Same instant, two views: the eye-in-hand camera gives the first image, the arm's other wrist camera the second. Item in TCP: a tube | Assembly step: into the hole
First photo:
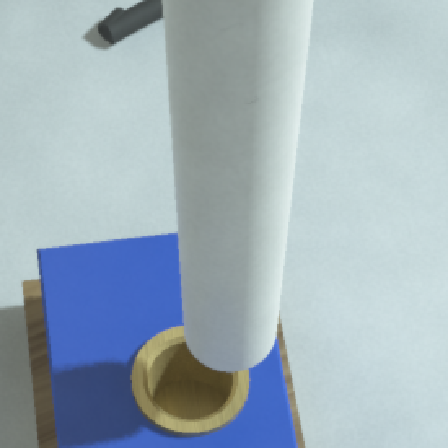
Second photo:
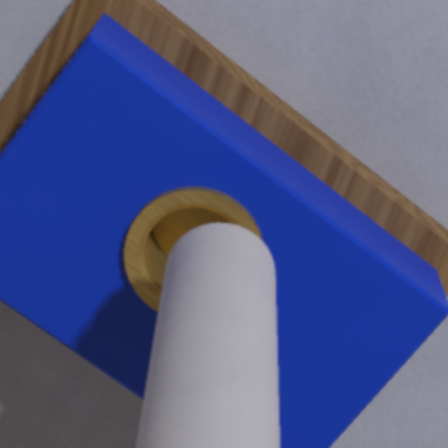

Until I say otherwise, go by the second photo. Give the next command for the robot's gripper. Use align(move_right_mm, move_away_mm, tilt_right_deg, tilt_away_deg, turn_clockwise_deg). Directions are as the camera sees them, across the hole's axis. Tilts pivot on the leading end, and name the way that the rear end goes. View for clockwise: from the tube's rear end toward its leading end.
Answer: align(-4.0, 4.7, 0, -3, 0)

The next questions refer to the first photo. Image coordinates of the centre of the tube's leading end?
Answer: [230, 329]

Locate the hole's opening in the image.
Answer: [190, 378]

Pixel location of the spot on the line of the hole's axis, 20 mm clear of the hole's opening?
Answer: [192, 326]

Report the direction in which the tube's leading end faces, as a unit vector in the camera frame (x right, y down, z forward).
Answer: [0.05, 0.33, 0.94]

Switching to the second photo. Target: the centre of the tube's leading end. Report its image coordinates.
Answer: [220, 274]

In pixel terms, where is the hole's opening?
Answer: [194, 257]

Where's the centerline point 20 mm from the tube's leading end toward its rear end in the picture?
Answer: [216, 337]

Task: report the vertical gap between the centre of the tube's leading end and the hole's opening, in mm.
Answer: 19

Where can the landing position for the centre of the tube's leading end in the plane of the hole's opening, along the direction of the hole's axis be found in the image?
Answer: [223, 230]

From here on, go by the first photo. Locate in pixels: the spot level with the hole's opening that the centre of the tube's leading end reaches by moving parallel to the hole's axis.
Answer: [225, 378]
